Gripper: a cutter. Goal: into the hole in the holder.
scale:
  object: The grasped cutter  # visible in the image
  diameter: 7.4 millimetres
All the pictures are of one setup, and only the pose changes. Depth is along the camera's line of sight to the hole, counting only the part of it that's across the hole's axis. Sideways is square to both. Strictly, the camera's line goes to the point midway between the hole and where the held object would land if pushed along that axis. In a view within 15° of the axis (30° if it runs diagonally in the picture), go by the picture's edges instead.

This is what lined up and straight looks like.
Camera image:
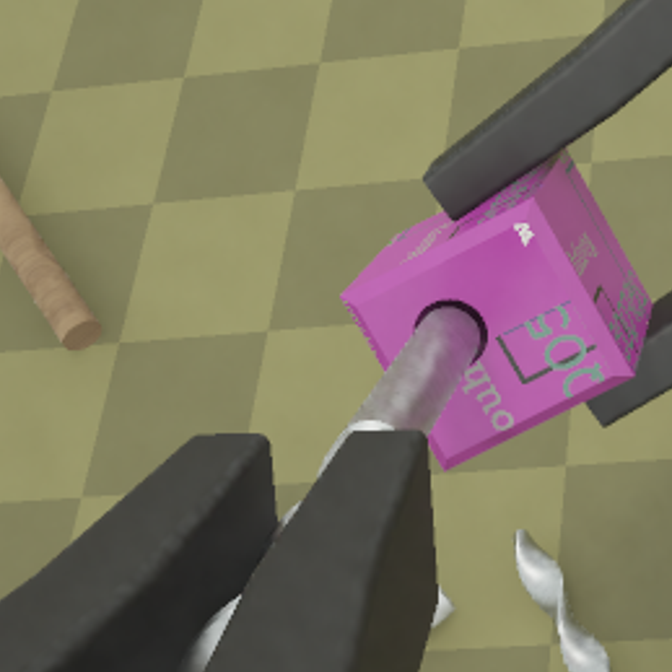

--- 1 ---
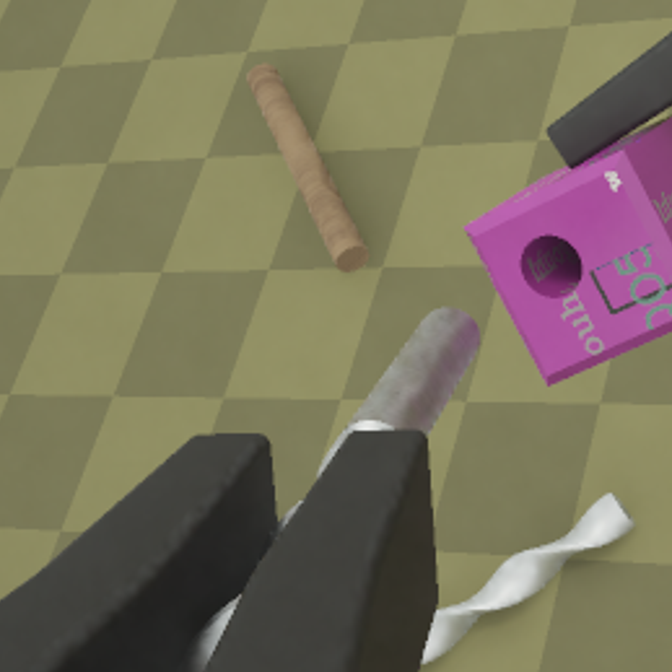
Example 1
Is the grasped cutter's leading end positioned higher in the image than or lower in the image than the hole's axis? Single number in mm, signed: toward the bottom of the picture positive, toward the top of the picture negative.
+0.2

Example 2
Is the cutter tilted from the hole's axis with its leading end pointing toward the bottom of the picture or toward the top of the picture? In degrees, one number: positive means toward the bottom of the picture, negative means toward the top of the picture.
+1

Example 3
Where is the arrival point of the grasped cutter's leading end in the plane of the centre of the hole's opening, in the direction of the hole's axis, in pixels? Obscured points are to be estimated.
(539, 267)

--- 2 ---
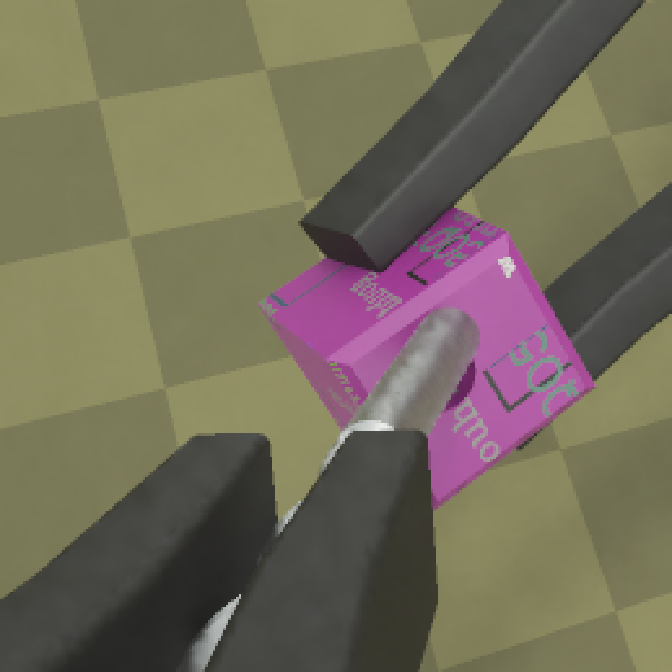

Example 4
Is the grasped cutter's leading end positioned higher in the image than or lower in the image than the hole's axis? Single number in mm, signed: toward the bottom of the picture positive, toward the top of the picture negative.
-6.4

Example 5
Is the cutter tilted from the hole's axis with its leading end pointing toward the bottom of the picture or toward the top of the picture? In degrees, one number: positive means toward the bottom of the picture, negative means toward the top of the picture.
-1

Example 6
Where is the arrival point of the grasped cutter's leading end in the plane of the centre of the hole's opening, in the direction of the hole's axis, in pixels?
(437, 327)

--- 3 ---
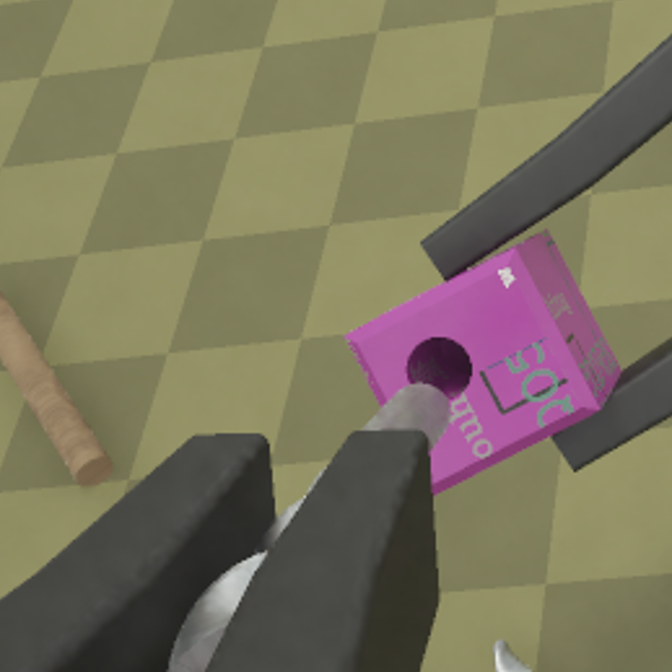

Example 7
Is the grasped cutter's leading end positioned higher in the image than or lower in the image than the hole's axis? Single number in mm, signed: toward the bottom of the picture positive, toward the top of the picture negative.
+0.6

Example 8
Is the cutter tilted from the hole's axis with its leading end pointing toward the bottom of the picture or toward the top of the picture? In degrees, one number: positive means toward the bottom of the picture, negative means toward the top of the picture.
0

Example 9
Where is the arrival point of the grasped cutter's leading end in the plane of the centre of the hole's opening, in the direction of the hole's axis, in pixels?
(465, 373)

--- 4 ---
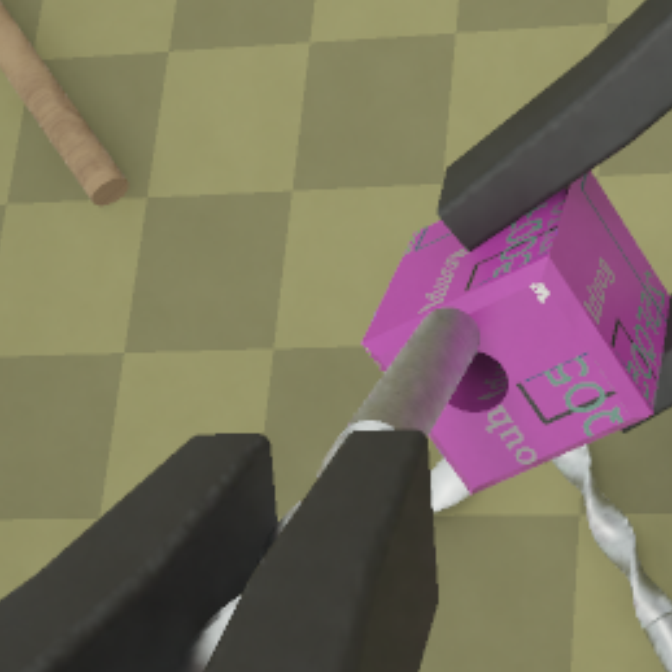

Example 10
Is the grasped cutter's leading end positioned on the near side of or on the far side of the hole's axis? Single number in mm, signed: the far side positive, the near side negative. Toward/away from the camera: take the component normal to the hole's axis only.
-5.9

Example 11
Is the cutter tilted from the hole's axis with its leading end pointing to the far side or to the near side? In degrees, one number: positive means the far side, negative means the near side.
+12

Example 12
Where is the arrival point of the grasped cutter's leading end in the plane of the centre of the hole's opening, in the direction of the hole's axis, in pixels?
(451, 331)

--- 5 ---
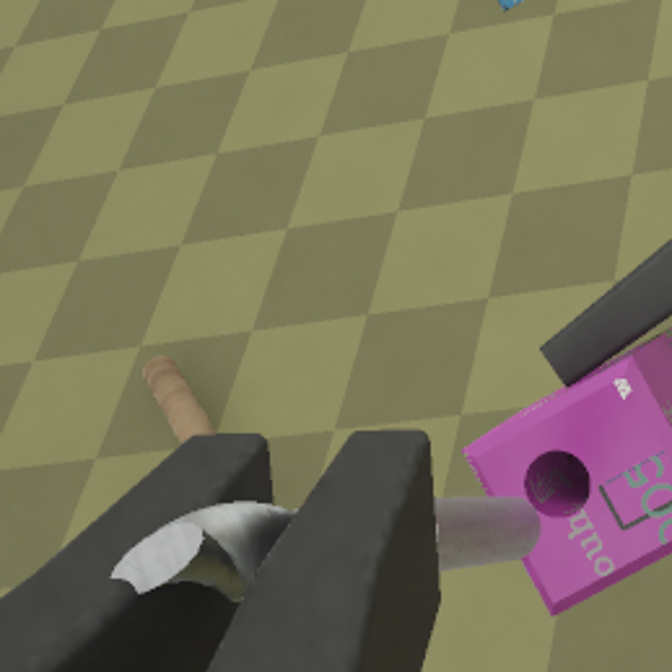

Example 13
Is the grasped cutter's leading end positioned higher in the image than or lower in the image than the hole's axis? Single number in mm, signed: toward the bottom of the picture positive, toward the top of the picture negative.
+0.4

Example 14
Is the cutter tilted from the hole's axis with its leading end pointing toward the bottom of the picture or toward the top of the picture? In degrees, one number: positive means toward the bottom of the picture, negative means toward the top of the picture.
+13

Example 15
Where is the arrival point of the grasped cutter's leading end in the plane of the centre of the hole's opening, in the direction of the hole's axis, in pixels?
(557, 487)

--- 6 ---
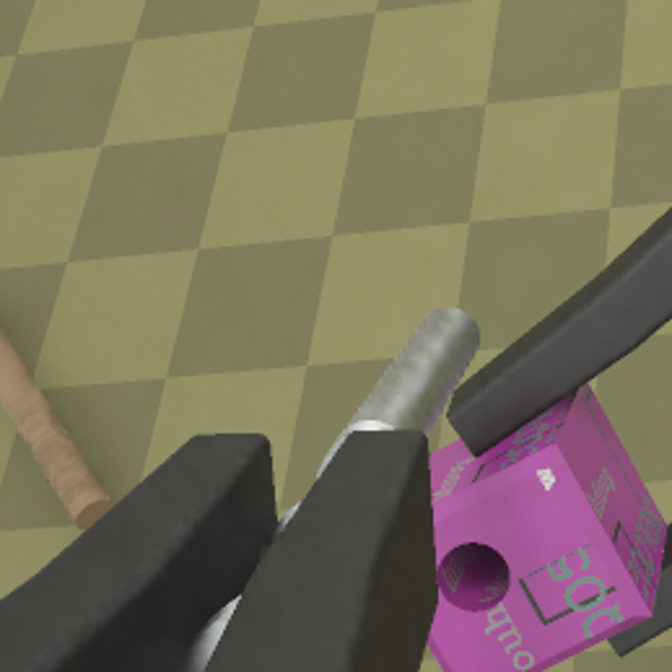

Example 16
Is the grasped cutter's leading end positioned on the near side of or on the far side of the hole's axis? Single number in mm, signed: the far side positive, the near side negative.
-25.7

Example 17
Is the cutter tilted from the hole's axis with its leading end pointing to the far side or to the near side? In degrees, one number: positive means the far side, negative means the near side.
-3

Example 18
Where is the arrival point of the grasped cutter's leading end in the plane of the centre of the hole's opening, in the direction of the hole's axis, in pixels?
(452, 333)

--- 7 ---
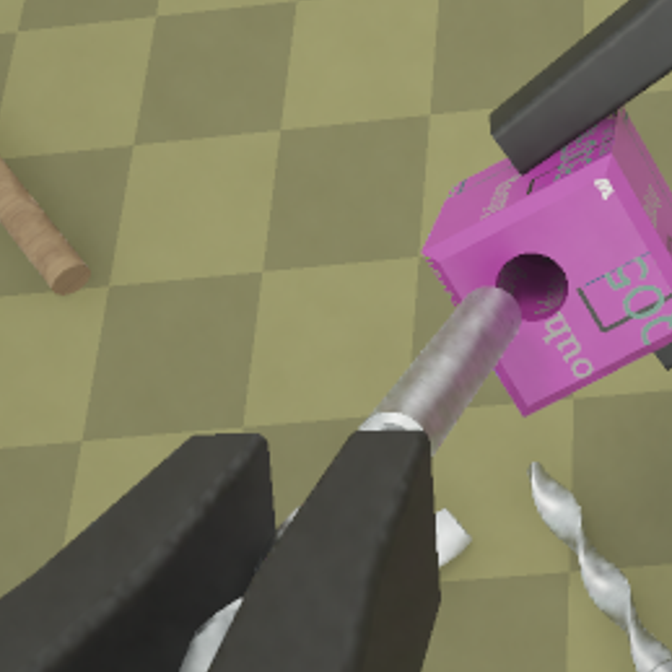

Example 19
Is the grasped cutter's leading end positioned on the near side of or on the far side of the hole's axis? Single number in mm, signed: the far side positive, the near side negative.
+2.1

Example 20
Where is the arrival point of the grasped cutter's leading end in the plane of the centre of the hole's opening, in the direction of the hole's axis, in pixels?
(498, 295)
